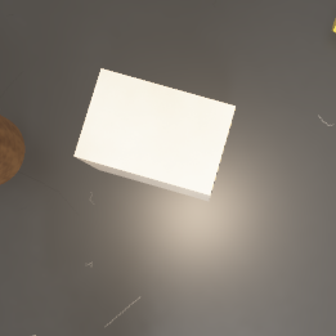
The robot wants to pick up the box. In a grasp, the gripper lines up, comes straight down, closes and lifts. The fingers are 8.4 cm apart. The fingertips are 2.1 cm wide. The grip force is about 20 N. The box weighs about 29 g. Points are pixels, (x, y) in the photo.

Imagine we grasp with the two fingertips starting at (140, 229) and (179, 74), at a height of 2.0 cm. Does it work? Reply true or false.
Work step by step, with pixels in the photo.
Way in: clear.
The fingers overlap it by 2.1 cm from their tips.
Width at the pads: 4.2 cm
Once gripped, the pads press on it head-on.
Weight: about 29 g
Center of mass: (160, 141), 0.1 cm horizontally from the middle of where it's gripped
The pads can hold that.
Answer: true
